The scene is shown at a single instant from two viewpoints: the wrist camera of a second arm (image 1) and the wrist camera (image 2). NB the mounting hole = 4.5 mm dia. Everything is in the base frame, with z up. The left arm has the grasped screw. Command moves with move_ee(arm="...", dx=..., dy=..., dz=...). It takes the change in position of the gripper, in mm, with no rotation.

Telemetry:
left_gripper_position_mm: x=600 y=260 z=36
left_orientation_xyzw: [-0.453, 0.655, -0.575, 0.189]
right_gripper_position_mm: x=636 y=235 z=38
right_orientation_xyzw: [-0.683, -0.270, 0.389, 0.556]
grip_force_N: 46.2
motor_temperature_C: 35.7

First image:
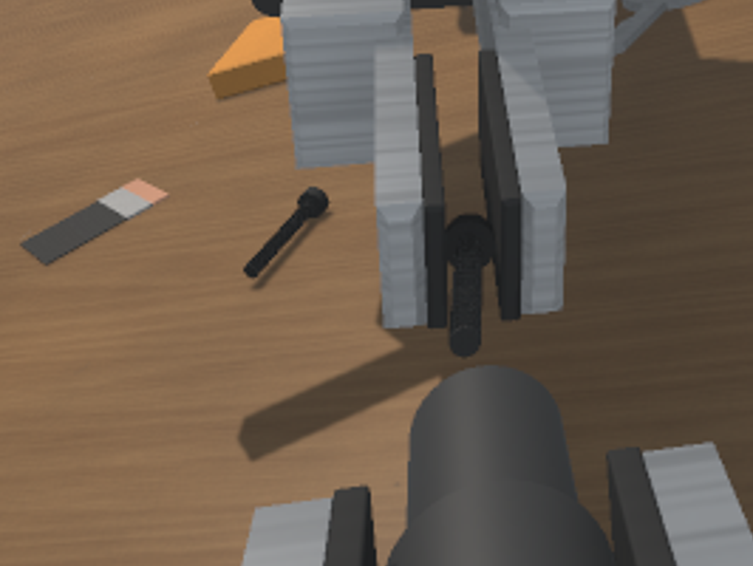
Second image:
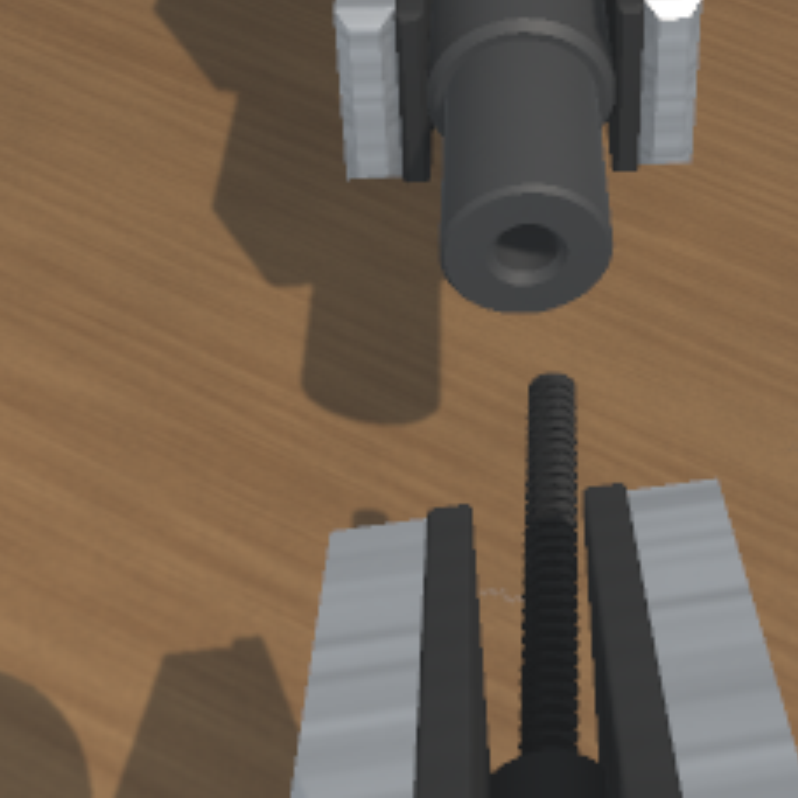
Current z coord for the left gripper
36
